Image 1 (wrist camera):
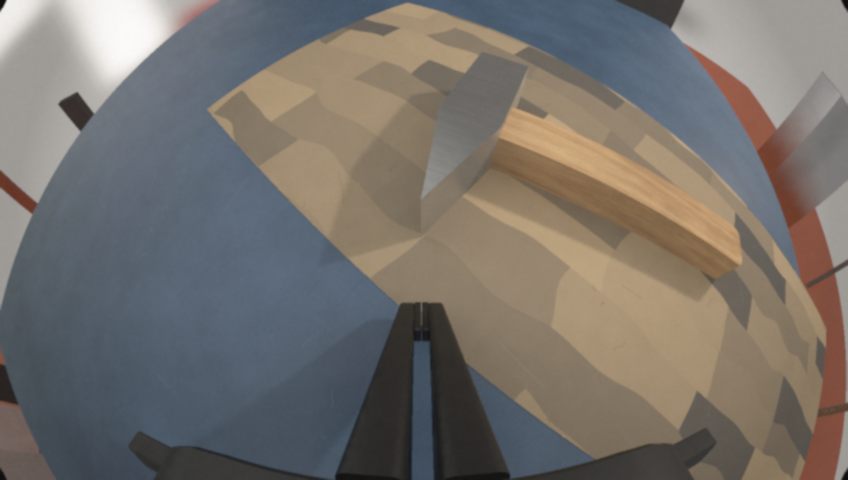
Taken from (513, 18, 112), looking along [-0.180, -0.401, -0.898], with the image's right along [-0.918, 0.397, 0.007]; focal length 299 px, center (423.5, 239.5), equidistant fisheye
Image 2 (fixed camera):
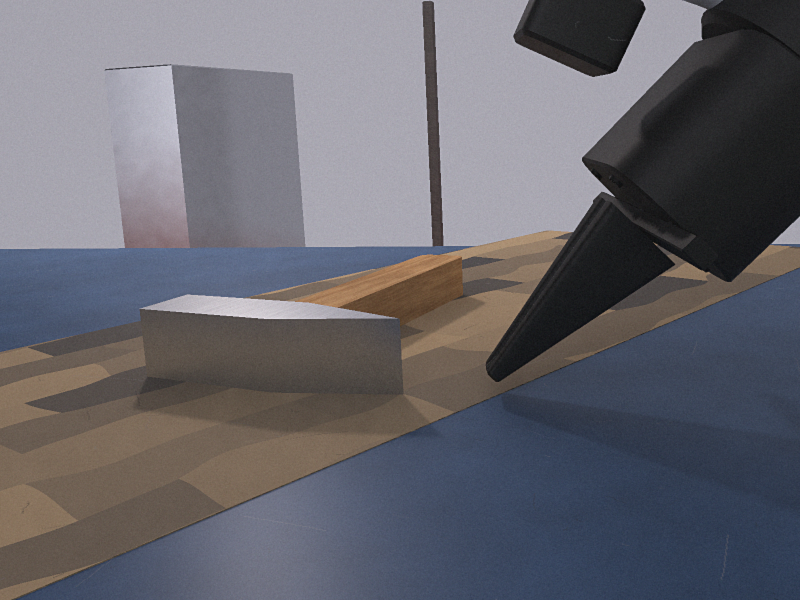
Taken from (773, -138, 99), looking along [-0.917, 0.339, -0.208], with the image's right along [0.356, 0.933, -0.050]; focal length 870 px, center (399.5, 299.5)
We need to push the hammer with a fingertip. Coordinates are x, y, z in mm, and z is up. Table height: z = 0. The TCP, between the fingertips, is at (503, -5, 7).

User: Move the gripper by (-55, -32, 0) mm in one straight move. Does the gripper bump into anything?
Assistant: No
